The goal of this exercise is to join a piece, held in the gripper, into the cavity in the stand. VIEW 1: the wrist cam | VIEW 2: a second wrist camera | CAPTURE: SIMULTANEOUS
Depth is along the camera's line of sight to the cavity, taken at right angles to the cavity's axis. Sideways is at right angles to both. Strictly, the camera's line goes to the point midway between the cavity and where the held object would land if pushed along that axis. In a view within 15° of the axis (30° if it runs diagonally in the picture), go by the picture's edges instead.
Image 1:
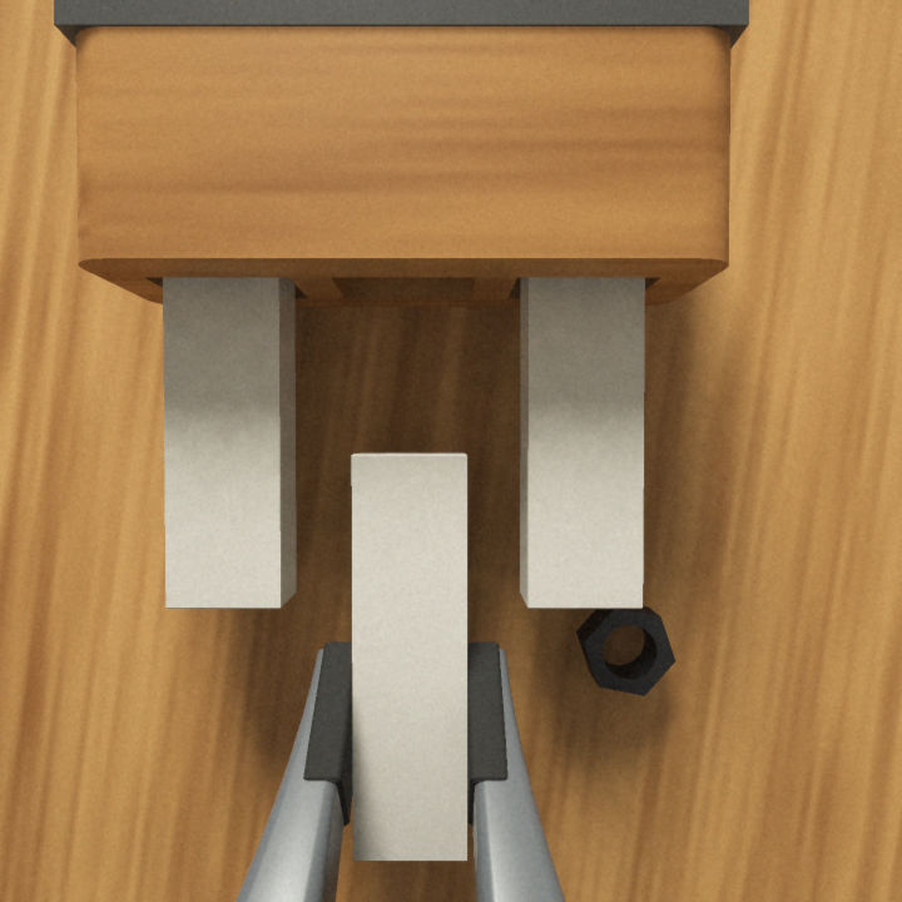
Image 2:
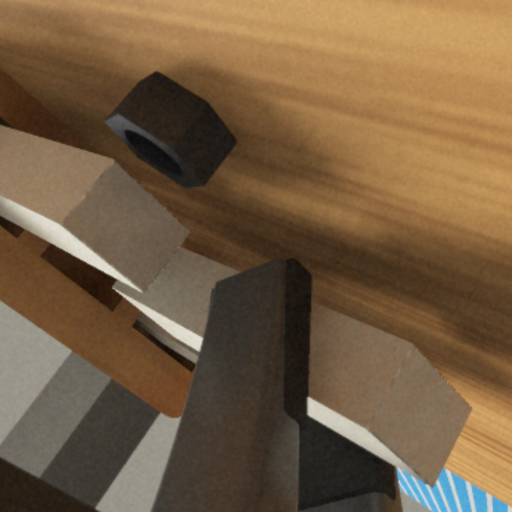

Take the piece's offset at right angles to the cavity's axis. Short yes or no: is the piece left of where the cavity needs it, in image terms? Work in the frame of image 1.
No
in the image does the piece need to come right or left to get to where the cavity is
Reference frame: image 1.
left
